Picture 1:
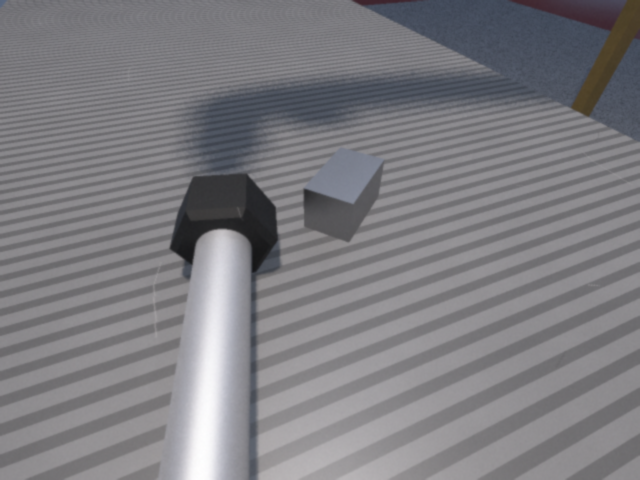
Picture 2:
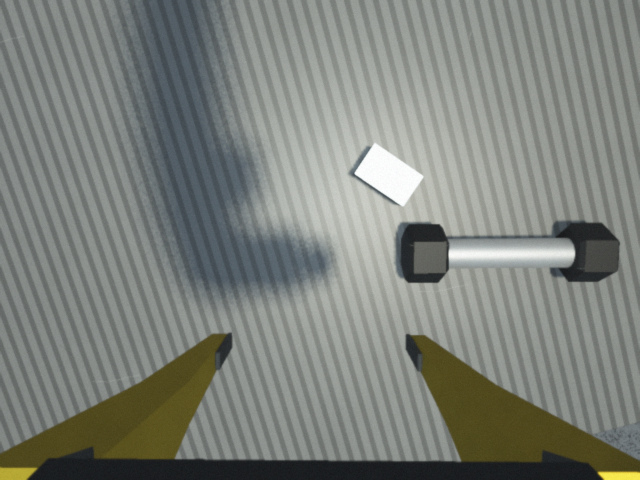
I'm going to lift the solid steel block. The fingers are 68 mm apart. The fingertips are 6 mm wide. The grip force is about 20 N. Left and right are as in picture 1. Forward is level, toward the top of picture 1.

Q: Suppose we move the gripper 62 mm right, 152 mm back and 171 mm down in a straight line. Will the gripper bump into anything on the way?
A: No.
